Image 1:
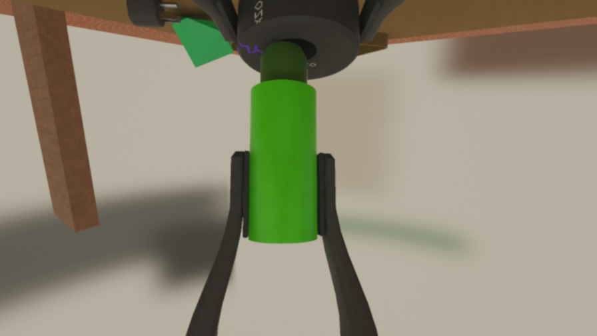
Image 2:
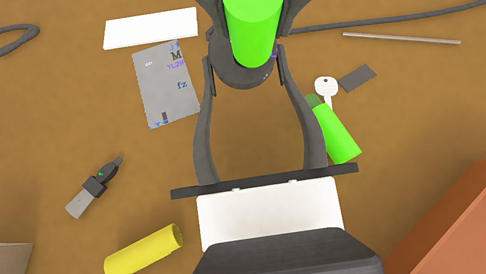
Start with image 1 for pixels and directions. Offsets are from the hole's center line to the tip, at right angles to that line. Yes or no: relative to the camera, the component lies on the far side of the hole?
No
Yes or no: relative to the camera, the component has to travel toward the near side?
No
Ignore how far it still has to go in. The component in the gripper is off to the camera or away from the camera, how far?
To the camera, 2.7 mm.
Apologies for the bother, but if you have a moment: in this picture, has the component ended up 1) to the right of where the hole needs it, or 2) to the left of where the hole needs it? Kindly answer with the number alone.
2
